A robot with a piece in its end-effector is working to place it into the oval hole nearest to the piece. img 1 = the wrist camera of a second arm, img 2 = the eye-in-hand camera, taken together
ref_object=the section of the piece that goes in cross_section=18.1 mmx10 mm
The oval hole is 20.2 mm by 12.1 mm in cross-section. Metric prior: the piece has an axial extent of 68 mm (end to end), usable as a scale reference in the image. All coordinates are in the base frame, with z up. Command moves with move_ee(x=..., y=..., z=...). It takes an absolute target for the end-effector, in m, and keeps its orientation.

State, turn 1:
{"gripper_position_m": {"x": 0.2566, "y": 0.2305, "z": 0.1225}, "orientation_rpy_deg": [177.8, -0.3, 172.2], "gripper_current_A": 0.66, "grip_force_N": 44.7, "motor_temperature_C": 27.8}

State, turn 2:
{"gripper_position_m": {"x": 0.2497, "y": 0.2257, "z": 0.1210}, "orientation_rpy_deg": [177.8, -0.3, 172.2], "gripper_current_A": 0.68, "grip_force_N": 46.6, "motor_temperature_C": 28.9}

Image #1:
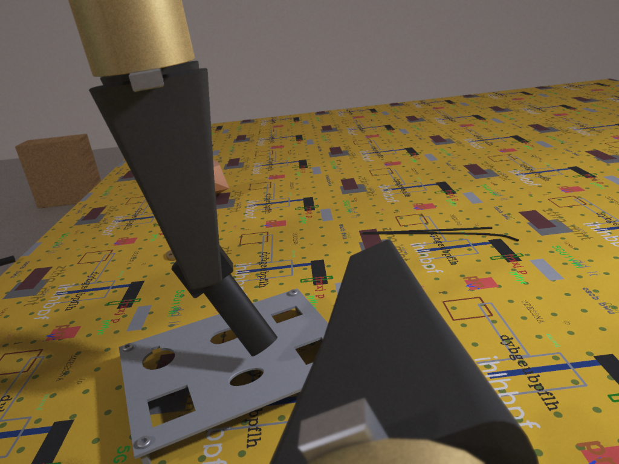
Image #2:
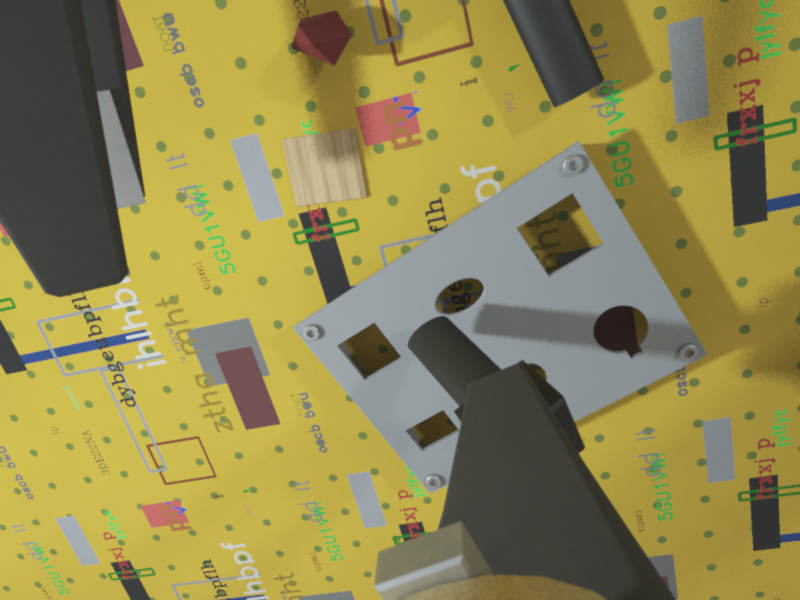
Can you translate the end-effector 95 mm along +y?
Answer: move_ee(x=0.2497, y=0.3207, z=0.1210)
